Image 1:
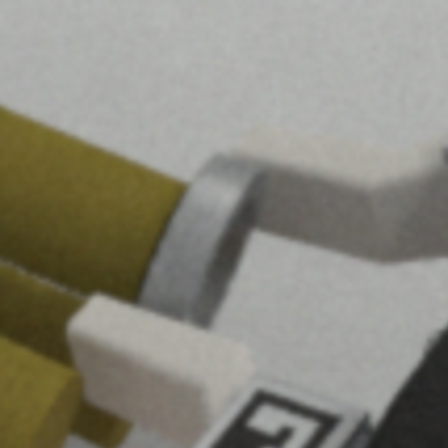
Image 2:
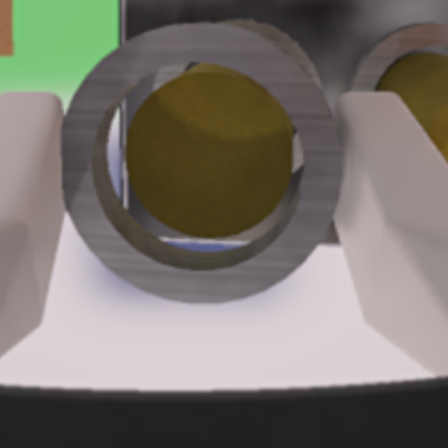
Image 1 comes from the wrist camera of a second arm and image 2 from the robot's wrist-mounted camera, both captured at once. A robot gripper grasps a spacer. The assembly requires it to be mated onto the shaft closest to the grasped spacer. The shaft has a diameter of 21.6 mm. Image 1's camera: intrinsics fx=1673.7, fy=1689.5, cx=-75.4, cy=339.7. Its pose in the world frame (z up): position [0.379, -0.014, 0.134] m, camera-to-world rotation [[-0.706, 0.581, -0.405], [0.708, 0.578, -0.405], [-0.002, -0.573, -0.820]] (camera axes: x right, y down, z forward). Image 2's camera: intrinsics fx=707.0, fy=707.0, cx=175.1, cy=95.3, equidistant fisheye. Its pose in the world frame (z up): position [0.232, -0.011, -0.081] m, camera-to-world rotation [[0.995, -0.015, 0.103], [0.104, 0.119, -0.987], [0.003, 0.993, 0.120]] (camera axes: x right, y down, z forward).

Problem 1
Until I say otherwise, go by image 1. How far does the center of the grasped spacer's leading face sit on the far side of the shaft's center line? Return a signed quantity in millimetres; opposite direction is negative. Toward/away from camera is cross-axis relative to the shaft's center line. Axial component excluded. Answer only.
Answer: 0.5
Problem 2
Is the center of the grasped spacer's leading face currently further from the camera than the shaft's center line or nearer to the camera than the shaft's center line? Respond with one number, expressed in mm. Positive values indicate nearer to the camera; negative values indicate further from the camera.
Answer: -0.5
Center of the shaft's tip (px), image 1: [164, 253]
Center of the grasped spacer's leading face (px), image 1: [175, 258]
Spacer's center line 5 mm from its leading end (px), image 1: [206, 271]
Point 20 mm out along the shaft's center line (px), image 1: [289, 307]
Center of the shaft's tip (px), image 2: [208, 157]
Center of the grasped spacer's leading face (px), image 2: [203, 157]
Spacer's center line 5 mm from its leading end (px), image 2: [198, 166]
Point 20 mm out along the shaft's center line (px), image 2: [184, 198]
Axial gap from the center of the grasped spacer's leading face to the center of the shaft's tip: 1.7 mm
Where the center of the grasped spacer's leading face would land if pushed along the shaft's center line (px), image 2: [205, 154]
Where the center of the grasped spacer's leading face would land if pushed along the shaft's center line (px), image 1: [164, 253]
